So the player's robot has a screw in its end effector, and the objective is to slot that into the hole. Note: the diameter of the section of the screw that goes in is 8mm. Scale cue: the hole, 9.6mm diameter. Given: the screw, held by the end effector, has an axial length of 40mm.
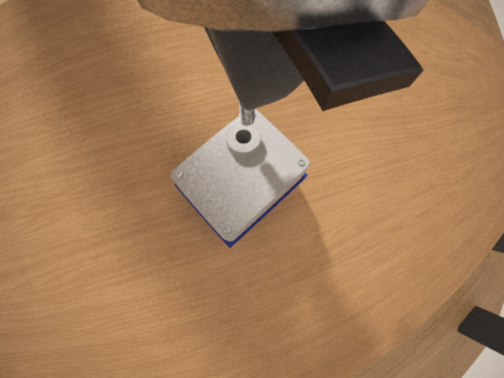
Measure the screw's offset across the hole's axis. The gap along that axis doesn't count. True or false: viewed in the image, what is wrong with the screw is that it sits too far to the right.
True

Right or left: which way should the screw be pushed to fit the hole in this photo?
It should be pushed to the left.

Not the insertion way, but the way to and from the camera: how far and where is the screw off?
1.7 mm too far from the camera

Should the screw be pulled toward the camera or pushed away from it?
pulled
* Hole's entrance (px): (243, 136)
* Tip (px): (247, 120)
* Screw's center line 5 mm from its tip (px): (247, 115)
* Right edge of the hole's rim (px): (251, 136)
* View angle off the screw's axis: 32.0°
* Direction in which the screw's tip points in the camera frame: [-0.01, 0.27, 0.96]
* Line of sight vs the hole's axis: 25.8°
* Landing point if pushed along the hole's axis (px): (247, 133)
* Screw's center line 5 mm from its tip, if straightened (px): (247, 115)
